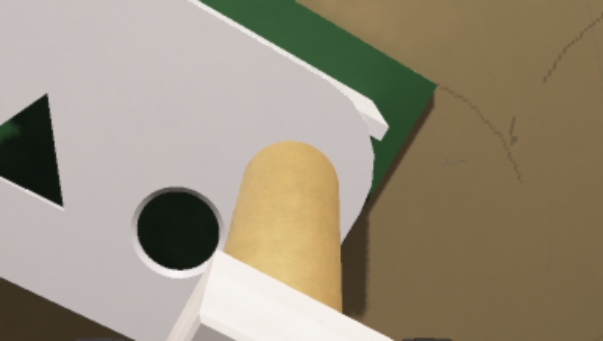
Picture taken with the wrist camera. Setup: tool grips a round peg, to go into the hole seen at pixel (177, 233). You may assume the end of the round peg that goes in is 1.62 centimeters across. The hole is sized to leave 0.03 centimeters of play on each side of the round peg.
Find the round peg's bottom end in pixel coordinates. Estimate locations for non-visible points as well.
(290, 185)

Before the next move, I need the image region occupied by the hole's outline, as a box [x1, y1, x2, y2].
[136, 192, 219, 272]

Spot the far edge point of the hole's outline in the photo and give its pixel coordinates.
(174, 272)

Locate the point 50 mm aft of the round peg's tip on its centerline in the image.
(273, 332)

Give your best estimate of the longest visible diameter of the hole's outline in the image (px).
84 px

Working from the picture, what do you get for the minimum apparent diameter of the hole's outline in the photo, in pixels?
79 px

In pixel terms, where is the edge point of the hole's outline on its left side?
(136, 227)

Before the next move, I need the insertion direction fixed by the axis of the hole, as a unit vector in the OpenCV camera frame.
[0.00, -0.46, 0.89]

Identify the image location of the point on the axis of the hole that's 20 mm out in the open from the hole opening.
(167, 268)

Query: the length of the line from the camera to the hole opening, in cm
17.5 cm

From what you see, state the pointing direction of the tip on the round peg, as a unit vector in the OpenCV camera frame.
[0.07, -0.53, 0.84]

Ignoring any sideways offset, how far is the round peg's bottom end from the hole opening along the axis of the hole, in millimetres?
24.2 mm

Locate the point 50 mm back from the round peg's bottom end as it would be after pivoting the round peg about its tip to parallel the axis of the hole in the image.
(302, 299)

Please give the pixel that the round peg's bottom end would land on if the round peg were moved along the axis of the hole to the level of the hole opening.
(287, 152)

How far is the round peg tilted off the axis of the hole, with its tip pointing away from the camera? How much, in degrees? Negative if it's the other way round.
-5

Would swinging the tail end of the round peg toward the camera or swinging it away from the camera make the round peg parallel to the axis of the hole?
Toward

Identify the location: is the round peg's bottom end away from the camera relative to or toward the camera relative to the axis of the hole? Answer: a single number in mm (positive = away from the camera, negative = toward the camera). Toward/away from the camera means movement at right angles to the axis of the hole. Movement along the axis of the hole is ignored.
-19.1

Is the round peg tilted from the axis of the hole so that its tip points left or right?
Right

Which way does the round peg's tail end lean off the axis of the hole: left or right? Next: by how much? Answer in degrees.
Left, 3 degrees
